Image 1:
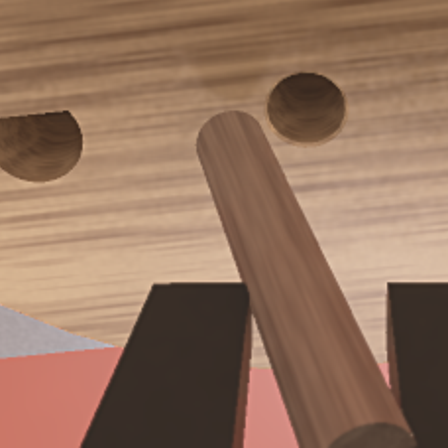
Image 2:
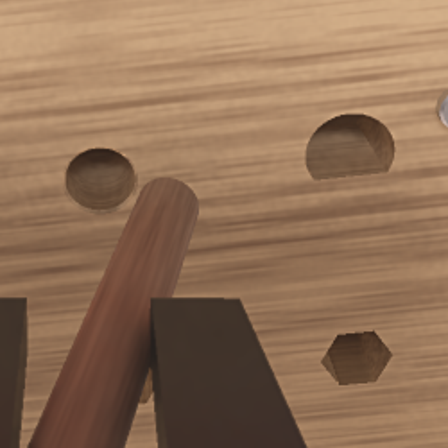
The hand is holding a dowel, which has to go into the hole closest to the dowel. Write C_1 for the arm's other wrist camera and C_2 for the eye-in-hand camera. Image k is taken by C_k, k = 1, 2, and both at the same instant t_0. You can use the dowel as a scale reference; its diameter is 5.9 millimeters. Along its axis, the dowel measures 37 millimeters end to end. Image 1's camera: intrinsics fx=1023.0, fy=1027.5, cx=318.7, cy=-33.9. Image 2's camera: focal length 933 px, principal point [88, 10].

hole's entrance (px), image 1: [306, 109]
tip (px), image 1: [230, 142]
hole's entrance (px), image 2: [100, 180]
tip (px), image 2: [168, 204]
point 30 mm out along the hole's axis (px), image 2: [105, 392]
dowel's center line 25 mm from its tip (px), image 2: [100, 385]
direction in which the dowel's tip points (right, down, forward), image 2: [0.27, -0.33, 0.90]
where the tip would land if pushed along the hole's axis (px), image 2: [164, 177]
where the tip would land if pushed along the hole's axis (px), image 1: [234, 113]

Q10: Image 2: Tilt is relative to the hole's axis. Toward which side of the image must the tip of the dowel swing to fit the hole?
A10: Left

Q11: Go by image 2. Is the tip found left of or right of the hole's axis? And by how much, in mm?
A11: right, 6.5 mm

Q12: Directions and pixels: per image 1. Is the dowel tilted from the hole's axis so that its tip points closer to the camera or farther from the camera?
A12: farther
